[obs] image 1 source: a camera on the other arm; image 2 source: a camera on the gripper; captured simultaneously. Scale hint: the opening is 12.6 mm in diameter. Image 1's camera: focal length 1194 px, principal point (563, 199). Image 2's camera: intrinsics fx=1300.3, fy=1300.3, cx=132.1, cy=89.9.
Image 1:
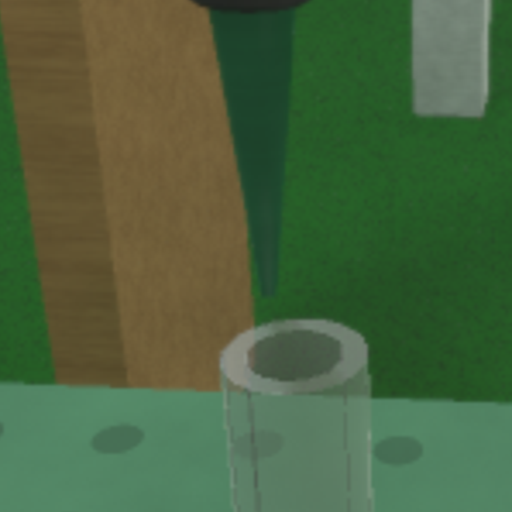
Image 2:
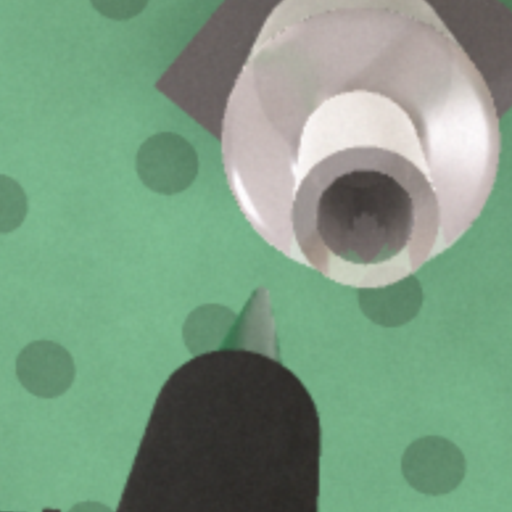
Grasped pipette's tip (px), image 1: (268, 294)
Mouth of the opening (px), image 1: (294, 354)
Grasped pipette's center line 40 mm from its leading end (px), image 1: (253, 20)
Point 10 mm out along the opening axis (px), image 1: (290, 286)
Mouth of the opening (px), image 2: (365, 217)
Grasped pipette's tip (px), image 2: (261, 294)
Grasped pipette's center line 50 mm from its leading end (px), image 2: (230, 456)
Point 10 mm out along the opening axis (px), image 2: (366, 238)
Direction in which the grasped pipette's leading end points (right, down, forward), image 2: [0.15, -0.15, 0.98]
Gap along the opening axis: 0 mm
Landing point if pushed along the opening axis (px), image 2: (261, 294)
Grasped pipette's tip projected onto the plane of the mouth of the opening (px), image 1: (268, 295)
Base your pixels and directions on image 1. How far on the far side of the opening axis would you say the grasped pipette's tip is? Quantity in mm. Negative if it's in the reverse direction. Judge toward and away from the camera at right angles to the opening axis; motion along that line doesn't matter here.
17
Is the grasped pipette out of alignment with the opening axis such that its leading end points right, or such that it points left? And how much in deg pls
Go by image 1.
Left, 0.5 deg
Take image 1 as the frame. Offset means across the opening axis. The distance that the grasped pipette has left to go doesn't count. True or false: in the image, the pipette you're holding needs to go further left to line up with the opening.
False
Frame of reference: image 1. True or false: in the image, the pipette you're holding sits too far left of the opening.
True
